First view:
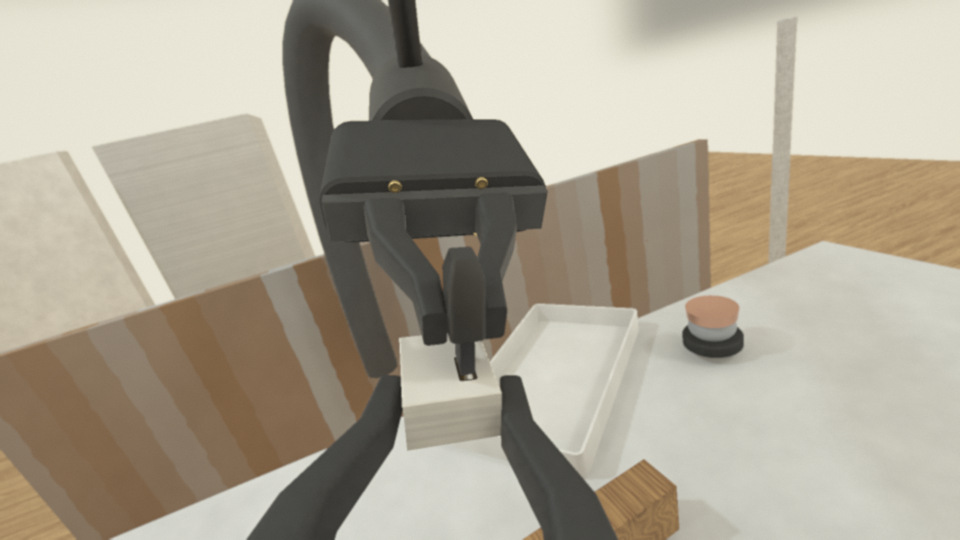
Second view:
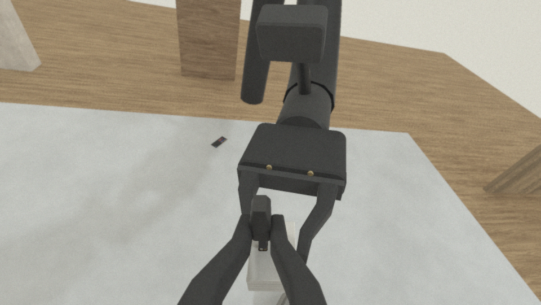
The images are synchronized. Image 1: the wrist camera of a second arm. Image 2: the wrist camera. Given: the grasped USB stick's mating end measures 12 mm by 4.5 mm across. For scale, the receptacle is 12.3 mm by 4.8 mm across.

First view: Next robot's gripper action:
It's lined up and straight, so guide it straight in.
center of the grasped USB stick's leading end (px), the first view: [465, 363]
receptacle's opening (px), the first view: [465, 367]
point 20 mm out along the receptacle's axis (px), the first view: [463, 310]
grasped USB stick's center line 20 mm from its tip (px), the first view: [463, 306]
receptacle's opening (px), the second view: [263, 240]
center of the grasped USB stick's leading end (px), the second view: [263, 239]
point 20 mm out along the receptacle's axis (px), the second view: [261, 222]
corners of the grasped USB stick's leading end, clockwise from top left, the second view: [260, 230], [267, 230], [266, 248], [259, 248]
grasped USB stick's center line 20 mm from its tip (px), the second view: [261, 220]
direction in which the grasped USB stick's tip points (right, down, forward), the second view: [0.02, 0.75, 0.66]
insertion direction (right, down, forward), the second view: [0.02, 0.75, 0.66]
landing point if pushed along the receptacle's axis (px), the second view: [263, 240]
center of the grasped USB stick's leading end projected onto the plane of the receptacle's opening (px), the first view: [465, 368]
